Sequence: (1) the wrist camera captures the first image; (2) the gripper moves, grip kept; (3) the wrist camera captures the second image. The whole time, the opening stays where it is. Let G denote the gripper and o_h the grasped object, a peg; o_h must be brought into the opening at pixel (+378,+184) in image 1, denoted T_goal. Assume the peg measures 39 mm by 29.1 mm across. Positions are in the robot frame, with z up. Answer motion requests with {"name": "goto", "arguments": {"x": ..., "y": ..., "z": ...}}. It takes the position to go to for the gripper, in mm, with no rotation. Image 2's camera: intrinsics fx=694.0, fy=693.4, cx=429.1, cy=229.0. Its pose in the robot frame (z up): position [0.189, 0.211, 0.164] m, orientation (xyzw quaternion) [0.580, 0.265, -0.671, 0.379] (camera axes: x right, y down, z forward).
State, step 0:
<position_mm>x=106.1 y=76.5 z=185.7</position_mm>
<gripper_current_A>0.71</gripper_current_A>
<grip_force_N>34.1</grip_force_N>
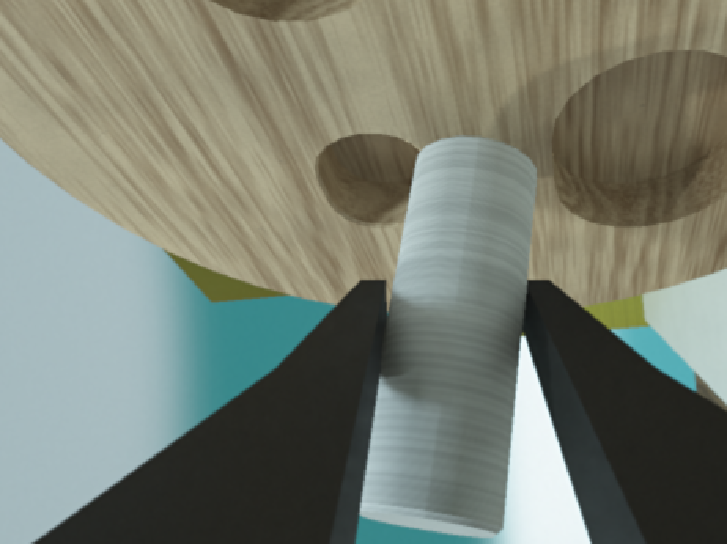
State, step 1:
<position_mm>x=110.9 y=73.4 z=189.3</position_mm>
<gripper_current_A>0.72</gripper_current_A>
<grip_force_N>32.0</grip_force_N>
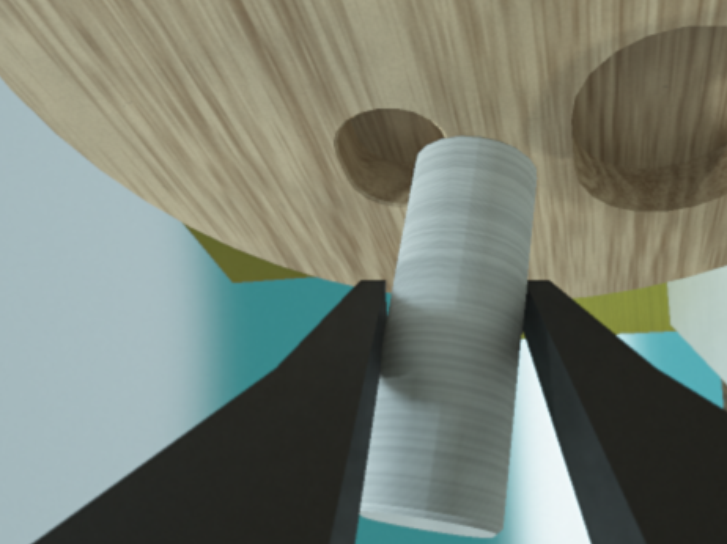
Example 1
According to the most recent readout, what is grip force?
32.0 N
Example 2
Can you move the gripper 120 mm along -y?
{"name": "goto", "arguments": {"x": 110.9, "y": -46.6, "z": 189.3}}
